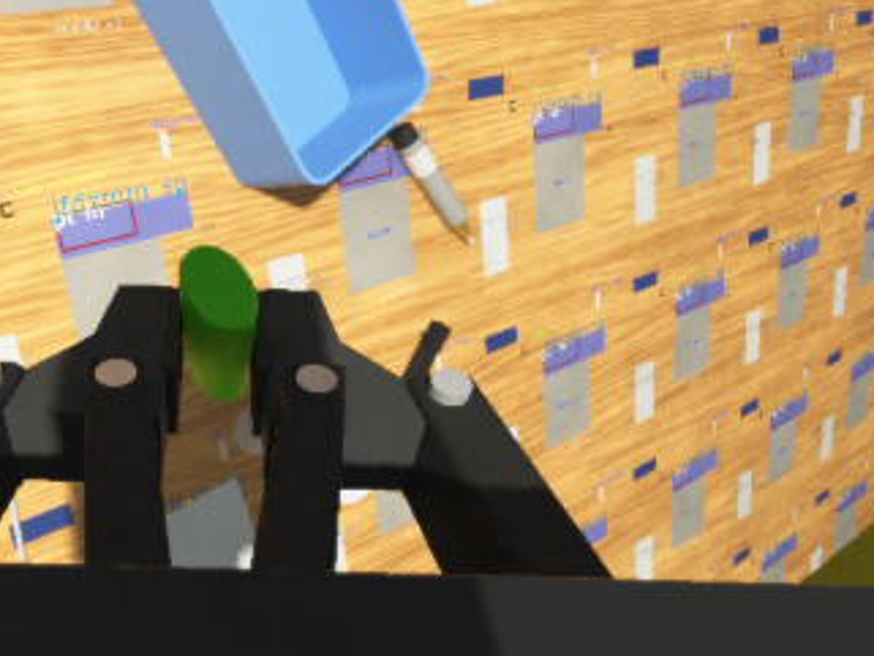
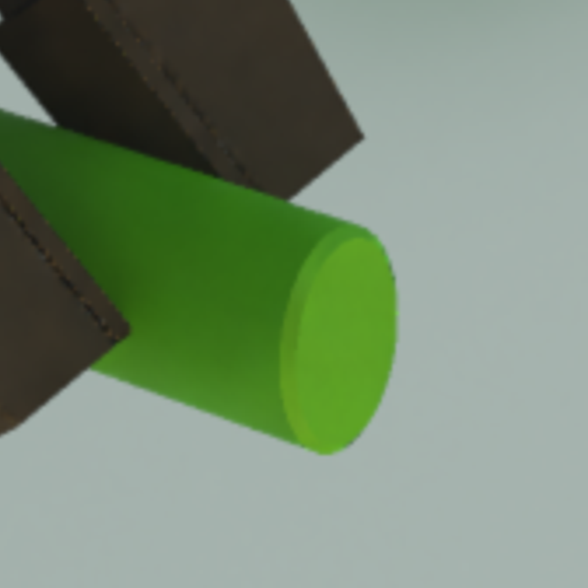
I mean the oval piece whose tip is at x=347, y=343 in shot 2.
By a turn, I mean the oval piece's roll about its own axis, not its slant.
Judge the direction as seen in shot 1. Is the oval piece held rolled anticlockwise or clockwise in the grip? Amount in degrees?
anticlockwise, 31°
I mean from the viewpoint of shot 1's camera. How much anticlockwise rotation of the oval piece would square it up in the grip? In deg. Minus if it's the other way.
-31
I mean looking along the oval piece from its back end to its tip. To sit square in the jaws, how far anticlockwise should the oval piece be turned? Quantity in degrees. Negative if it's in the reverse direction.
-31
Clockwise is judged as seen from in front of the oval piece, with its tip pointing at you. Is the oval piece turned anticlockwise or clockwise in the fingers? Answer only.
clockwise
